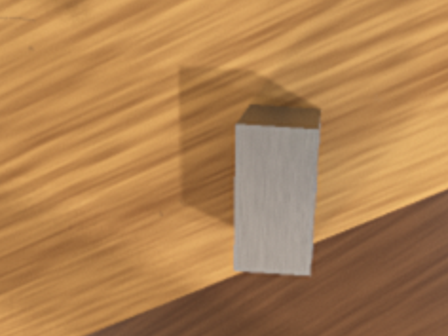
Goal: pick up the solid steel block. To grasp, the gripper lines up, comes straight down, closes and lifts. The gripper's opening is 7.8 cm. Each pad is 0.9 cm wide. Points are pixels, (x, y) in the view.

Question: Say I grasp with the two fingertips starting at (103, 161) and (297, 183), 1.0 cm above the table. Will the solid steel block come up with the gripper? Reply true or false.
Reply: false
